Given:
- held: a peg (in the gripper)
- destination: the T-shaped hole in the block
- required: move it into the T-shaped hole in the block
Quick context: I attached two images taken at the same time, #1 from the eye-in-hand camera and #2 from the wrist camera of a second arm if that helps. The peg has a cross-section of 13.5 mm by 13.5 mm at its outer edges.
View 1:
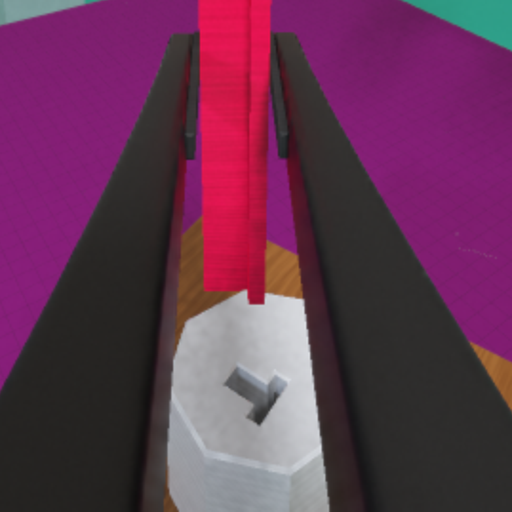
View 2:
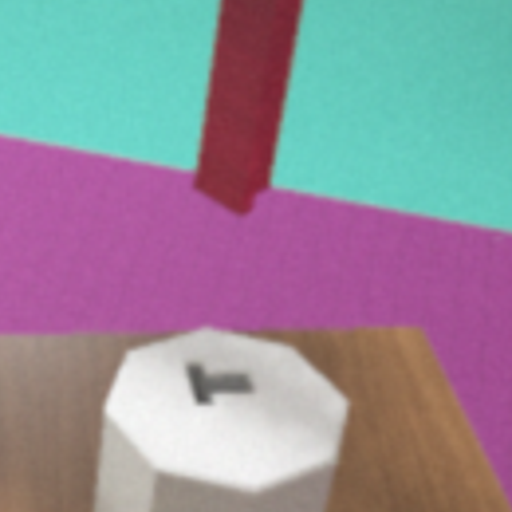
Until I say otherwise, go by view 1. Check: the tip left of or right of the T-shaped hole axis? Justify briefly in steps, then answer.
Tip at [233, 280], T-shaped hole at [252, 387]
Gap along the axis ≈ 43.9 mm
Pushed straight in, it lands at [233, 416]
Its miss has a component of 18.3 px left
Scale that way ≈ 3.91 px/mm
Offset = 18.3 / 3.91 = 4.7 mm
Final answer: left
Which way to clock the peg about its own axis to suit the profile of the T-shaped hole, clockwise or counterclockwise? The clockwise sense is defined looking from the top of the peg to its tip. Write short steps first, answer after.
Across its tip, its midline runs from [204, 280] to [263, 279]
Matched to the T-shaped hole, that would run from [210, 267] to [258, 293]
So it's rolled about 36° counterclockwise
Final answer: clockwise
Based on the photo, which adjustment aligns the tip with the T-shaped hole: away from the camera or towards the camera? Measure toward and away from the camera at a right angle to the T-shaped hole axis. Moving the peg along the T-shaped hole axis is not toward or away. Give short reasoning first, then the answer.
View 1: tip at [233, 280], T-shaped hole at [252, 387]
View 2: tip at [238, 191], T-shaped hole at [221, 382]
Let g be the gap along the axis, d the offset away from view 1's camera, and s the offset to the right in view 1
s ≈ -4.7 mm
In view 1 it looks 20.4 mm out along the axis: 0.61 g + 0.79 d + 0.01 s = 20.4
In view 2 it looks 39.5 mm out along the axis: 0.77 g - 0.4 d - 0.49 s = 39.5
Solving: g = 44.1 mm, d = -8.1 mm
Final answer: away
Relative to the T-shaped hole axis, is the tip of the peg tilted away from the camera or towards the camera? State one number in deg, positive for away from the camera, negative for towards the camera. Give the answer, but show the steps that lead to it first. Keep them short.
Tip at [233, 280]
50 mm back along its center line: [233, 90]
If it were straight, that would be at [234, 90]
The difference has a component of 0.1 px away from the camera
At about 2.64 px/mm, that's 0.1 / 2.64 = 0.0 mm
Its top leans asin(0.0 / 50) = 0° that way
Final answer: 0
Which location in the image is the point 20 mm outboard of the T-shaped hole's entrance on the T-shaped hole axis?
[252, 329]
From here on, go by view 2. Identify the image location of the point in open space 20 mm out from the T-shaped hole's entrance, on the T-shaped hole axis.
[233, 310]
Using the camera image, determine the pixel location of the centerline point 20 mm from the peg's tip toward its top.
[252, 107]
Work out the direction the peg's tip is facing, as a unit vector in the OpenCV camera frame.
[-0.06, 0.79, 0.61]
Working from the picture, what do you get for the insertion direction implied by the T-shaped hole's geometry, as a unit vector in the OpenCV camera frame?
[-0.06, 0.79, 0.61]
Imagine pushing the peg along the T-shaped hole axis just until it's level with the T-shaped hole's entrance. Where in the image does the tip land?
[211, 356]
